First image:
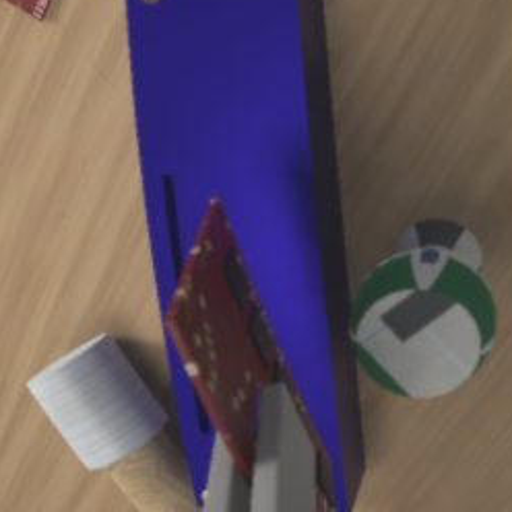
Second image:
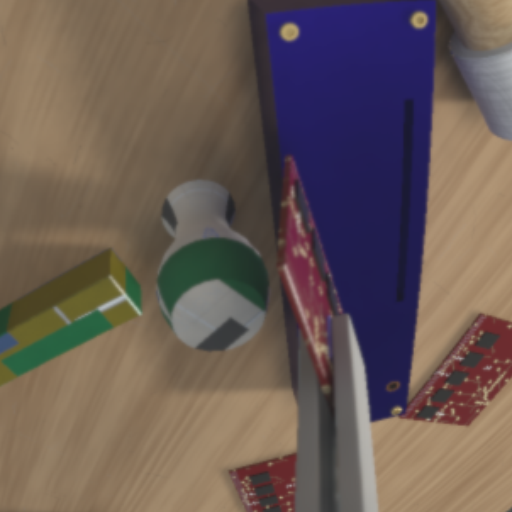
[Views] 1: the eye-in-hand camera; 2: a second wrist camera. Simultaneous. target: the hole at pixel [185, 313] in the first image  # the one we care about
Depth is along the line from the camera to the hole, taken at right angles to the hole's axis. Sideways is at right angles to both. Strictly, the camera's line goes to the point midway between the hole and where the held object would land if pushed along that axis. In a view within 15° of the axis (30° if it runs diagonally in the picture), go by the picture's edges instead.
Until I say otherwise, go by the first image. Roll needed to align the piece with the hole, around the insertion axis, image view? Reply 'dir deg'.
cw 12
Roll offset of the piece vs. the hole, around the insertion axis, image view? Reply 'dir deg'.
ccw 12
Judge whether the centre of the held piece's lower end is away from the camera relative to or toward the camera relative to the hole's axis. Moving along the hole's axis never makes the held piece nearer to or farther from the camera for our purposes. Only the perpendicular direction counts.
Toward
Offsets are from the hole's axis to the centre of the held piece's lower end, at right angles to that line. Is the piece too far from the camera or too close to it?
Too close to the camera, by 24 mm.
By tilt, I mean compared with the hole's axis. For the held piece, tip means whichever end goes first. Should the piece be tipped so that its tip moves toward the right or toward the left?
Its tip should move toward the right.
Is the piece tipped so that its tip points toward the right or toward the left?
Its tip points toward the left.
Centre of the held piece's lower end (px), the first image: (275, 344)
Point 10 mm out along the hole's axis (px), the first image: (170, 326)
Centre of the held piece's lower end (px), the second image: (328, 276)
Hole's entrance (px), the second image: (405, 211)
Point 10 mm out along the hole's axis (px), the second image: (417, 227)
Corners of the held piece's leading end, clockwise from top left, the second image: (287, 161), (293, 159), (359, 368), (354, 369)
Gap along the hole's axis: 0.022 m
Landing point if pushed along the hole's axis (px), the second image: (309, 234)
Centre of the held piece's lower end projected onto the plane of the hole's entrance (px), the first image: (300, 309)
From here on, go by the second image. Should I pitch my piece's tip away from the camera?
No.
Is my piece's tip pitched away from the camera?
Yes.
